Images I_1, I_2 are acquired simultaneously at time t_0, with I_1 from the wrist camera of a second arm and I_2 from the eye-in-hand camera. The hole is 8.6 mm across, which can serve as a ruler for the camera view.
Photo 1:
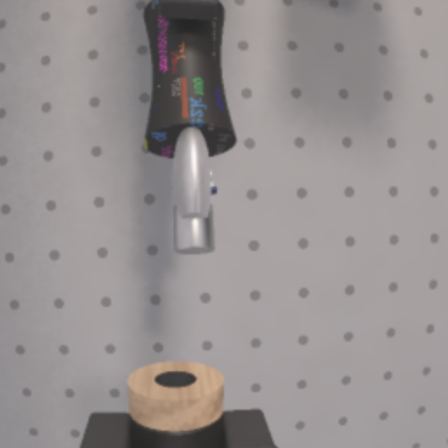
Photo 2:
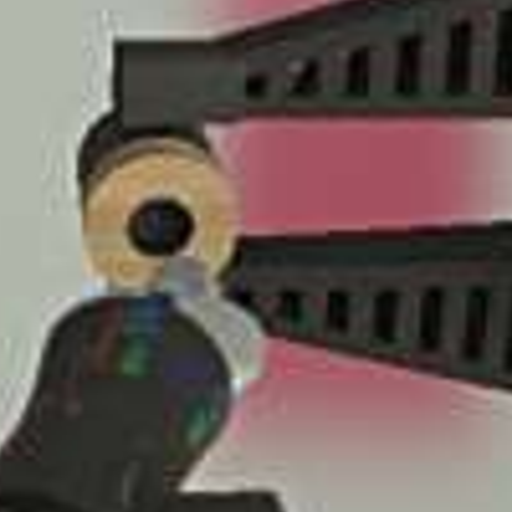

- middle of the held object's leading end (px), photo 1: (194, 251)
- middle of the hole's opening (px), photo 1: (175, 379)
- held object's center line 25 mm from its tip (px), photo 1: (189, 129)
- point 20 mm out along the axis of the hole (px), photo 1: (173, 282)
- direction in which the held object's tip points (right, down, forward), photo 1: [0.03, 0.99, -0.15]
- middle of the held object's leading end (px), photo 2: (184, 286)
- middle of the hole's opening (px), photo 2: (160, 228)
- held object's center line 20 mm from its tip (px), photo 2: (140, 375)
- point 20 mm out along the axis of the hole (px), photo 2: (176, 297)
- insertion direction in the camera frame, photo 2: [0.02, -0.27, 0.96]
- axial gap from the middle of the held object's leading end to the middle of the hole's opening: 25.9 mm
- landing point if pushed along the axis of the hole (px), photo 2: (162, 198)
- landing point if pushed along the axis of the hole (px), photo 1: (195, 378)
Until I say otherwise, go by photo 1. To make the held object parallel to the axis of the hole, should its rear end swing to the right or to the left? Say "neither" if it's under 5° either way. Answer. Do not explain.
neither
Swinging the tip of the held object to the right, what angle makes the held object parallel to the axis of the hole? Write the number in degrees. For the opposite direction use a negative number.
-1
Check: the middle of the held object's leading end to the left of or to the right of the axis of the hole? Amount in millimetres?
4.1 mm right
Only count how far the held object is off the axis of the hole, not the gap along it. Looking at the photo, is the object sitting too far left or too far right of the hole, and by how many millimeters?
Too far right, 4.1 mm
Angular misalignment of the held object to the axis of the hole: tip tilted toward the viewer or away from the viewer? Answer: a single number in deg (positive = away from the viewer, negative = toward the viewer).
-18
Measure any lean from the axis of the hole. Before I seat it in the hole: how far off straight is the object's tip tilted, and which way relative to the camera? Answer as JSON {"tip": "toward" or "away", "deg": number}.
{"tip": "toward", "deg": 18}
